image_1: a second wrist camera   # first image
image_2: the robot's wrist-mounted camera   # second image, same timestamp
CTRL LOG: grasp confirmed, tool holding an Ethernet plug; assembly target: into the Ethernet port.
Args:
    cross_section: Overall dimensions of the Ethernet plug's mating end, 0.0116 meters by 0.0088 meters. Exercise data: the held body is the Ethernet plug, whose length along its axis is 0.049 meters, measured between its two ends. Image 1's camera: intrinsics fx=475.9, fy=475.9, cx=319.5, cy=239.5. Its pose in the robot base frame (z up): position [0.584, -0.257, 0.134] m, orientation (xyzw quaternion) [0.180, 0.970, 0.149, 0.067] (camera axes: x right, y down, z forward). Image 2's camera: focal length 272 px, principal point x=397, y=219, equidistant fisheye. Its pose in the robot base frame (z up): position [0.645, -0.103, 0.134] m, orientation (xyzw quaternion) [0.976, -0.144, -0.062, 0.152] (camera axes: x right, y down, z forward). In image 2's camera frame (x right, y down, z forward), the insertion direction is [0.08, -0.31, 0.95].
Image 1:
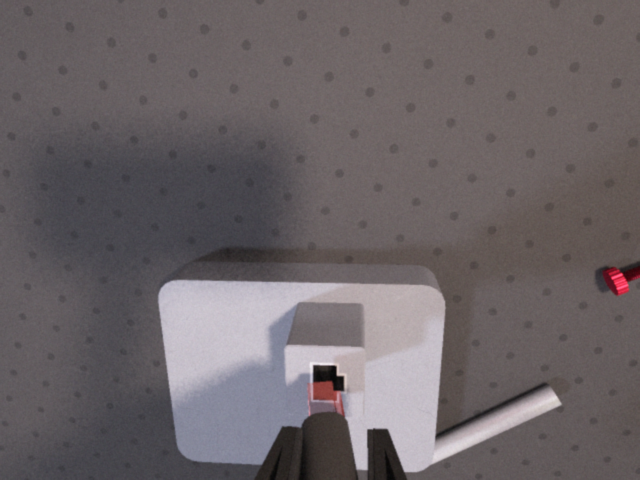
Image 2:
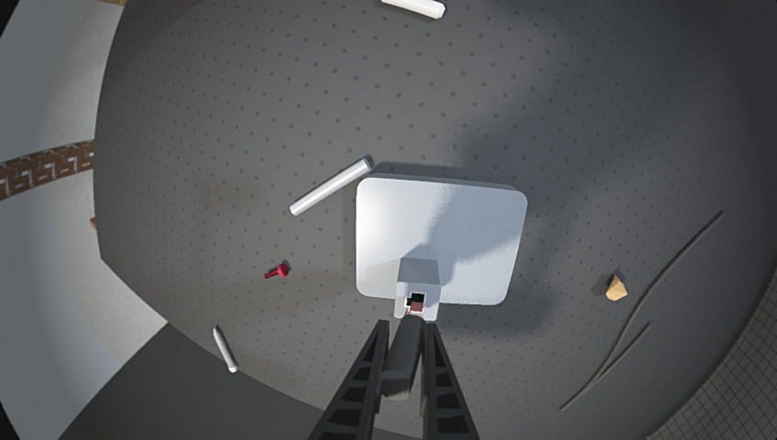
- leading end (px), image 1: x=320, y=399
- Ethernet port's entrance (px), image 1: x=324, y=382
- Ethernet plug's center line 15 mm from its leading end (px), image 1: x=325, y=440
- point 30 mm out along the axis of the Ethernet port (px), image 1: x=315, y=461
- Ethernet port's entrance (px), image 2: x=417, y=302
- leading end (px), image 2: x=418, y=312
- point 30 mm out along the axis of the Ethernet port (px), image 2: x=415, y=342
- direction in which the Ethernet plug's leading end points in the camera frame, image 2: [0.23, -0.25, 0.94]
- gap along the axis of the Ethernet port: 7.8 mm
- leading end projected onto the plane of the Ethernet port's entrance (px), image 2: x=418, y=303
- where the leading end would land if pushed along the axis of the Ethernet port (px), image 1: x=322, y=382
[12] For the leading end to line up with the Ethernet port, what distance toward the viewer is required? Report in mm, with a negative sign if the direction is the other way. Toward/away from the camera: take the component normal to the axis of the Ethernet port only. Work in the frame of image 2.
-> 0.2
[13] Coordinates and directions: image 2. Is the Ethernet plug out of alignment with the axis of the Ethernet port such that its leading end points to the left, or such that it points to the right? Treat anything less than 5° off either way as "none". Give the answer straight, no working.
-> right
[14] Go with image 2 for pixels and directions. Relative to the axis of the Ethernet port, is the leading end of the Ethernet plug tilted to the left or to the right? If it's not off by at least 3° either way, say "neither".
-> right
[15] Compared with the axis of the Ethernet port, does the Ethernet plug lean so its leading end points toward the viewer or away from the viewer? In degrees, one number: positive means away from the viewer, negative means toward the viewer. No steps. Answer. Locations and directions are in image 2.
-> 3
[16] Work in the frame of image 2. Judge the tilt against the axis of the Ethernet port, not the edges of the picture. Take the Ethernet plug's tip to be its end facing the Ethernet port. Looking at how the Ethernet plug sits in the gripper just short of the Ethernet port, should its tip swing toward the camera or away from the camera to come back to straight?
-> Its tip should swing 3° toward the camera.
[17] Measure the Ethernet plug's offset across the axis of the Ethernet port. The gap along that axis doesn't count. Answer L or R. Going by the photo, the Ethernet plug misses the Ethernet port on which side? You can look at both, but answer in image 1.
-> L
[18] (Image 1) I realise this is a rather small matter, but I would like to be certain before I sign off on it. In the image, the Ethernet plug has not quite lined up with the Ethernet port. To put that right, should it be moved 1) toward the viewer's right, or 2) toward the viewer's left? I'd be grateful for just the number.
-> 1
